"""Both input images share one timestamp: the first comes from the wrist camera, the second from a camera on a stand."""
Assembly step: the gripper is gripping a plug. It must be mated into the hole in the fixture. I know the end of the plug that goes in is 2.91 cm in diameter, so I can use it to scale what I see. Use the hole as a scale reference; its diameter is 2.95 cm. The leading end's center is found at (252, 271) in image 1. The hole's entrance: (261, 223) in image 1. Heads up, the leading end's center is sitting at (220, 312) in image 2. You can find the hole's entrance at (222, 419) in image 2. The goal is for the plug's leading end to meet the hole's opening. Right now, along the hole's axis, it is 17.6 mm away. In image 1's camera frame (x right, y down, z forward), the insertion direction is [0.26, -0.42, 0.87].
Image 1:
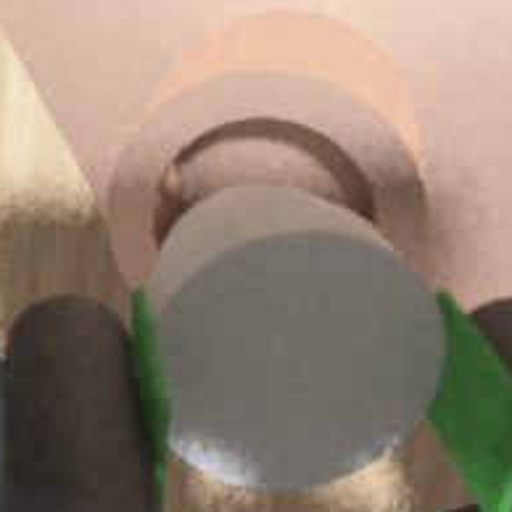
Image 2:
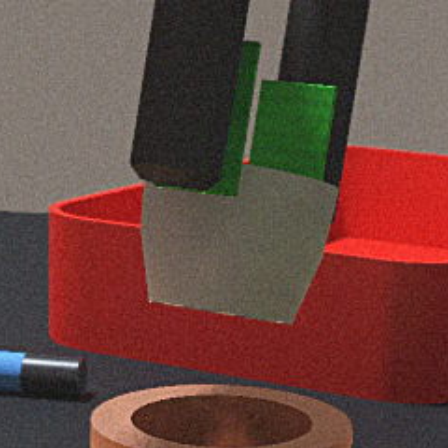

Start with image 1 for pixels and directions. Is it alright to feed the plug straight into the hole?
No. Swing the plug's rear end 16 degrees to the left, pivoting on its leading end. Move the plug 1.0 mm further from the camera. Then push it straight in.
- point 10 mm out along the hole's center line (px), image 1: (255, 253)
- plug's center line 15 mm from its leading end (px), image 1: (279, 333)
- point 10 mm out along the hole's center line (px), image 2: (224, 360)
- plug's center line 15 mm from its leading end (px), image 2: (235, 219)
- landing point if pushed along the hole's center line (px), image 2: (217, 418)
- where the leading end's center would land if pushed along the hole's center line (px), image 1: (263, 217)
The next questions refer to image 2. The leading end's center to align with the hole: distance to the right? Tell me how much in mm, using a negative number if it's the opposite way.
0.8
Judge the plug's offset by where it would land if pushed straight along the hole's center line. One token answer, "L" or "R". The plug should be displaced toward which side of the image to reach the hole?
R
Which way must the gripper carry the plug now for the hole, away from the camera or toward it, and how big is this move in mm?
Toward the camera, 0.6 mm.
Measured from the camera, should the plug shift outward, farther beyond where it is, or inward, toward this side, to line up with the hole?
Inward
